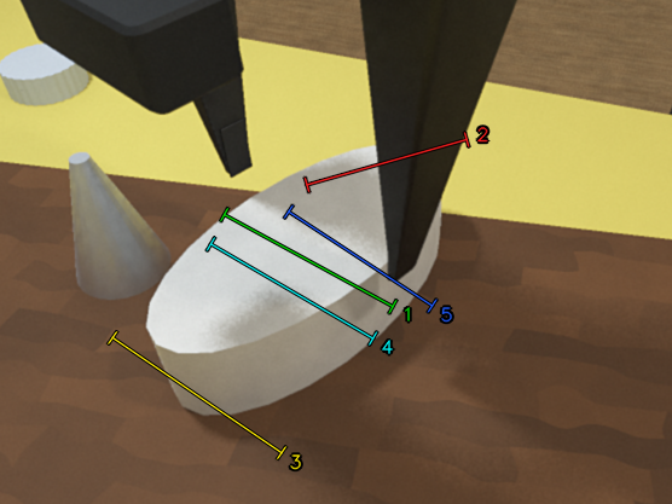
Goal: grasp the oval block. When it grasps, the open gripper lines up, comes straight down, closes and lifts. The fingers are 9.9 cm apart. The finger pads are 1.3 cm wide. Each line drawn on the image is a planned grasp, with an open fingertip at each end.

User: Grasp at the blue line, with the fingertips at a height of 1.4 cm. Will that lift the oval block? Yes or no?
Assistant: Yes
